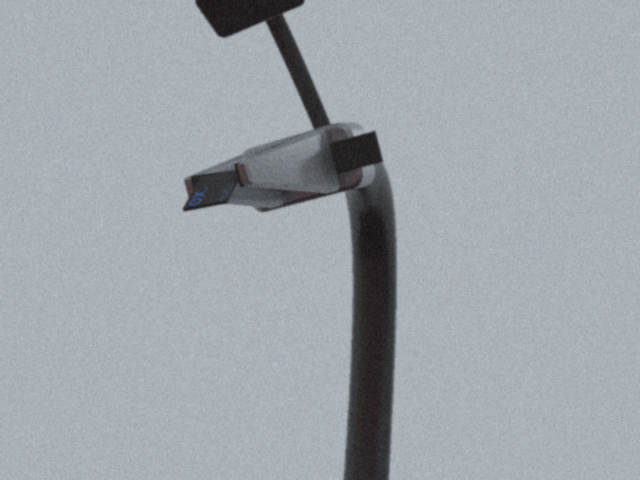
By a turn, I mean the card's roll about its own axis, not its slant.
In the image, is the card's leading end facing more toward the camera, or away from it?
Toward
